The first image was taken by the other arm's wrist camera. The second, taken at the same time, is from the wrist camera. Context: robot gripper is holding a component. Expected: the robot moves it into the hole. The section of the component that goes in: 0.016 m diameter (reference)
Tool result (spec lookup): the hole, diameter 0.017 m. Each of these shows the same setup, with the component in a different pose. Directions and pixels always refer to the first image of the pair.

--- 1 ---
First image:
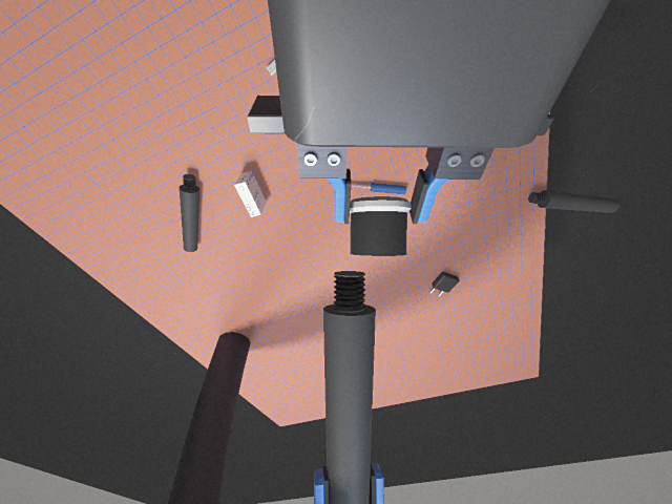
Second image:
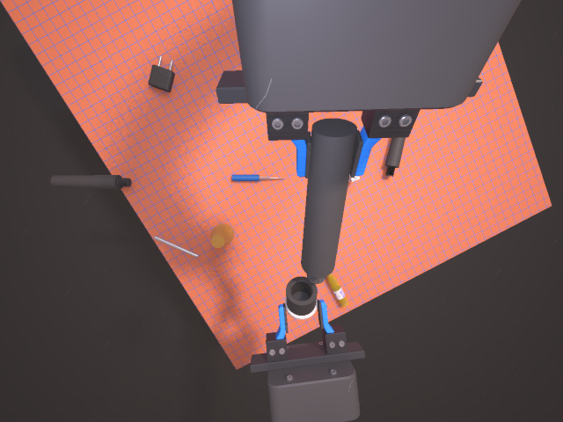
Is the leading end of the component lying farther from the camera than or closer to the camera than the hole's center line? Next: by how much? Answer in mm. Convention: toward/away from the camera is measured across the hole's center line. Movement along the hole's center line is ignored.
4.8 mm farther

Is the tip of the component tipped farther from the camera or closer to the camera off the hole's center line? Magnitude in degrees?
0°

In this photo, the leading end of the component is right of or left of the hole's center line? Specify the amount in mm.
13.4 mm left

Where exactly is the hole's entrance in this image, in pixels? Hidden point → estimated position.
(378, 254)

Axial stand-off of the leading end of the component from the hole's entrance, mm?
9.3 mm

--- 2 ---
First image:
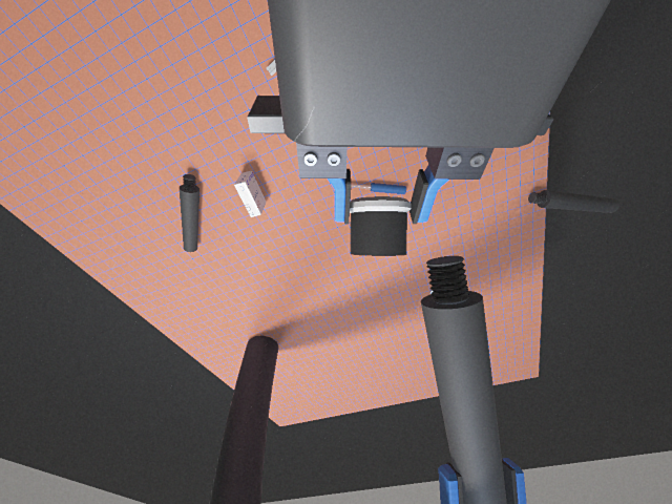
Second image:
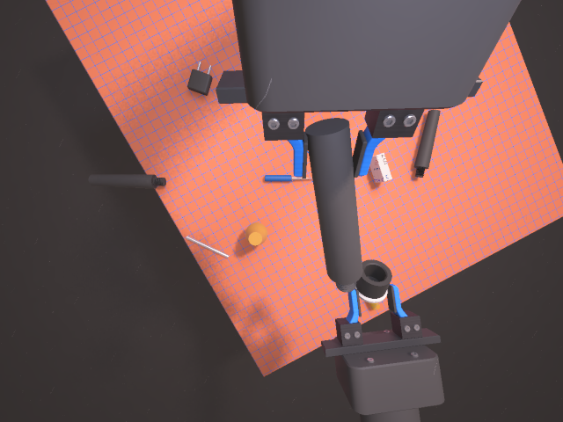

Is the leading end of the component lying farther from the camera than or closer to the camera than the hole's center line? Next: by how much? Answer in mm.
1.5 mm closer

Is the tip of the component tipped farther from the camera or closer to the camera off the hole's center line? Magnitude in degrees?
6° closer

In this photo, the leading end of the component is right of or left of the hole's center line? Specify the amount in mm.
28.9 mm right

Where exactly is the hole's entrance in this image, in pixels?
(378, 254)

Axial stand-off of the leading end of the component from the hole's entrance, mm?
1.6 mm

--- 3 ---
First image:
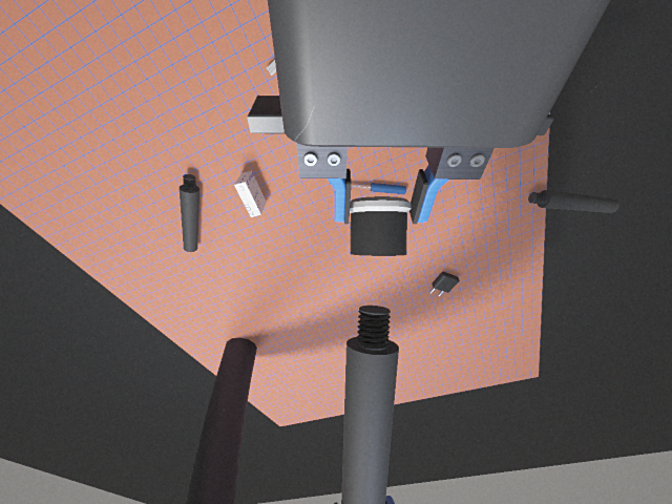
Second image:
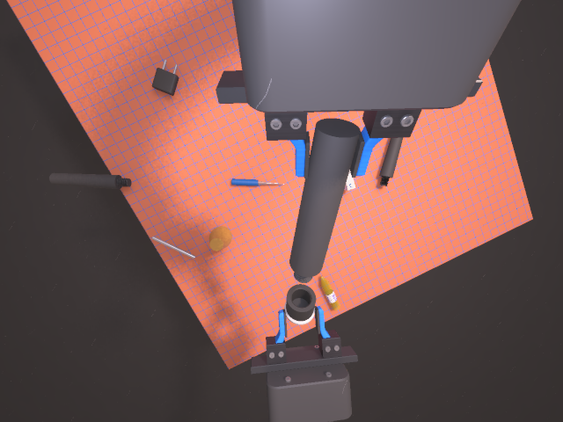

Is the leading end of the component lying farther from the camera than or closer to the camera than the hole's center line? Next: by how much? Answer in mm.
5.6 mm farther

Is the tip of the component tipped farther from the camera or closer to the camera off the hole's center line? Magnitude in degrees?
1° farther

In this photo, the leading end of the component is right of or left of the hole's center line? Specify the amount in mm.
1.4 mm left

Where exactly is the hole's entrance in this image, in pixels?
(378, 254)

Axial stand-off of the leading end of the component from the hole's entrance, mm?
27.0 mm

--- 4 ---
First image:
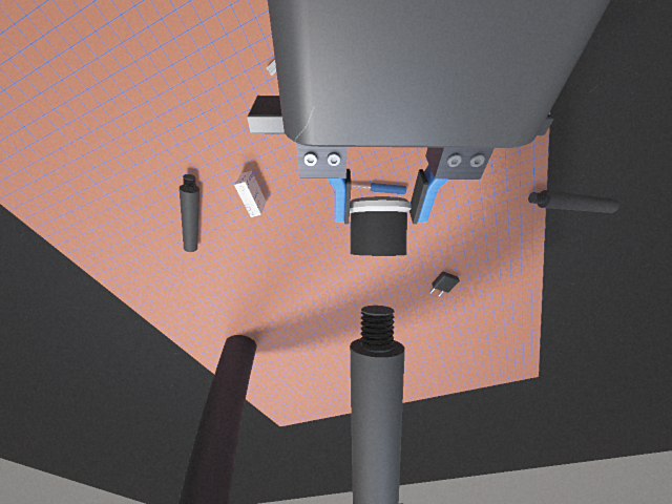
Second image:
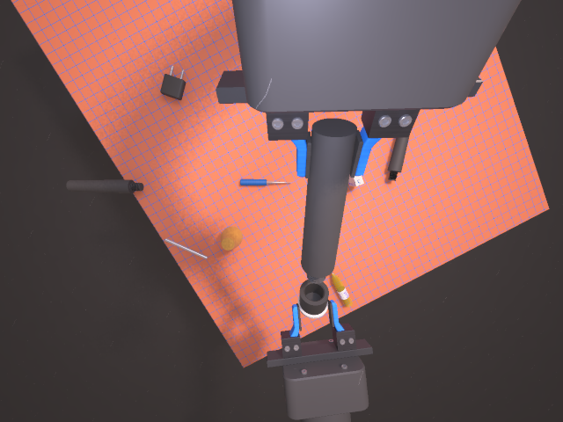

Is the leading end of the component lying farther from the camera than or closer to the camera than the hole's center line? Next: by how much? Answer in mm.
0.0 mm

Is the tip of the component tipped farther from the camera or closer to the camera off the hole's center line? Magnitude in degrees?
0°

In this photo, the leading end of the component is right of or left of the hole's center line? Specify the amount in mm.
0.0 mm

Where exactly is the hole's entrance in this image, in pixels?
(378, 254)

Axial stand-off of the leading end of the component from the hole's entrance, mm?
25.6 mm
